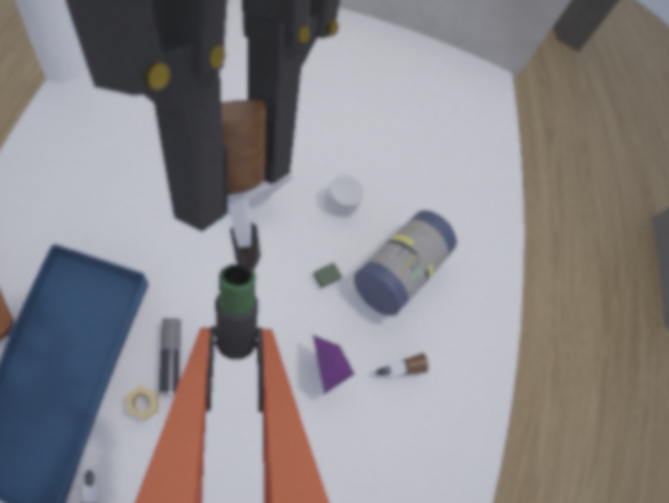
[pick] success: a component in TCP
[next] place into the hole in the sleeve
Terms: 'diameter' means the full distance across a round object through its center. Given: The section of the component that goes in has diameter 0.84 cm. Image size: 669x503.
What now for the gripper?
Tilt the component's rear end 10° right and 7° closer to the camera, pivoting on its leading end. Move the component 3.8 mm left and 1.7 mm farther from the camera. Then guide it straight in.
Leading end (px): (249, 267)
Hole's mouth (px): (237, 275)
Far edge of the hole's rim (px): (238, 264)
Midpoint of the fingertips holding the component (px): (236, 192)
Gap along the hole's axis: 5.0 mm
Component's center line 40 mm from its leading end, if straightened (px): (255, 152)
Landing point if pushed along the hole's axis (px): (249, 279)
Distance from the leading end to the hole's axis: 4.2 mm
